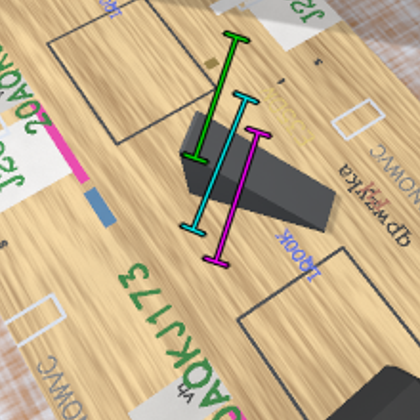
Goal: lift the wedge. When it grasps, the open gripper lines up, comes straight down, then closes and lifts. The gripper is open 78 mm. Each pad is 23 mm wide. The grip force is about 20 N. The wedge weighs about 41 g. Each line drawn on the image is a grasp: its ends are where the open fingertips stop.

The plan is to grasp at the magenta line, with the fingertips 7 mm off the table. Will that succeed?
Yes
